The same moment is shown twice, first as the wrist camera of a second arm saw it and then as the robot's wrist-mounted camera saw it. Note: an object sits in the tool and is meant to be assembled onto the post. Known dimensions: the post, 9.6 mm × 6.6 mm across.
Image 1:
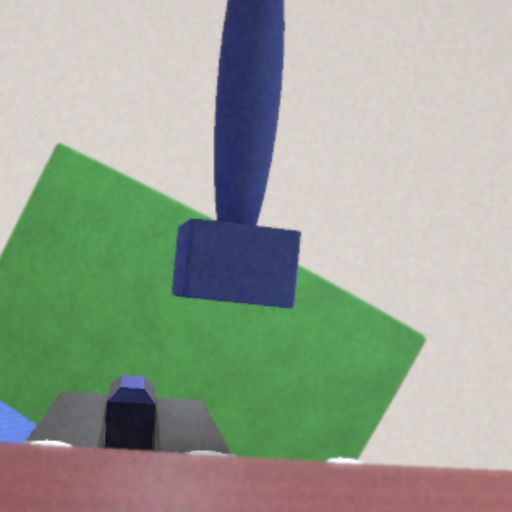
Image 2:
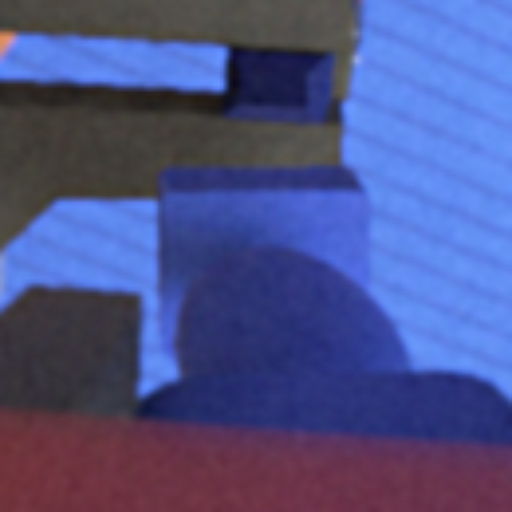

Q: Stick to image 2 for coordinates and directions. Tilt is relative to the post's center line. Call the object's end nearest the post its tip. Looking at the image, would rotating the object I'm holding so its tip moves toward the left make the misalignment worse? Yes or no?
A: Yes
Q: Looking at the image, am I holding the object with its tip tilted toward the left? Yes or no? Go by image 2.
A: Yes
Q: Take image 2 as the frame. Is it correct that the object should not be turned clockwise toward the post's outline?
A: No
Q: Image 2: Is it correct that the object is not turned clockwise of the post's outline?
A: Yes
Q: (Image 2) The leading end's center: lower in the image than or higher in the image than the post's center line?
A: lower
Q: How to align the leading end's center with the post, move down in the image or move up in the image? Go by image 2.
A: up
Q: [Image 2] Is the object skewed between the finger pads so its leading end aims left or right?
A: left
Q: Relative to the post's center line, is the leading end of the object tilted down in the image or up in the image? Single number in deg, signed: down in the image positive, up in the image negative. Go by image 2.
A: -2
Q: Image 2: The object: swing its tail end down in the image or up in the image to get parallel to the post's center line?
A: up
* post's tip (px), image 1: (132, 381)
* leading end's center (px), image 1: (228, 301)
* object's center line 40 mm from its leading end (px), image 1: (253, 23)
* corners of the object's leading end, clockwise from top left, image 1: (170, 295), (266, 305), (295, 309), (183, 297)
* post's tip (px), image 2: (273, 89)
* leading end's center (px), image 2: (256, 246)
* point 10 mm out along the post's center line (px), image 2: (266, 104)
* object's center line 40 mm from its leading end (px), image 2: (301, 387)
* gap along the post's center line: 12.3 mm
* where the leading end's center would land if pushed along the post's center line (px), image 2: (266, 219)
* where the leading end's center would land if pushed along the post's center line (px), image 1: (221, 387)
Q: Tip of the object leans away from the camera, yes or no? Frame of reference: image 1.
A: No
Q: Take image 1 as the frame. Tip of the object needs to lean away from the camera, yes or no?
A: Yes
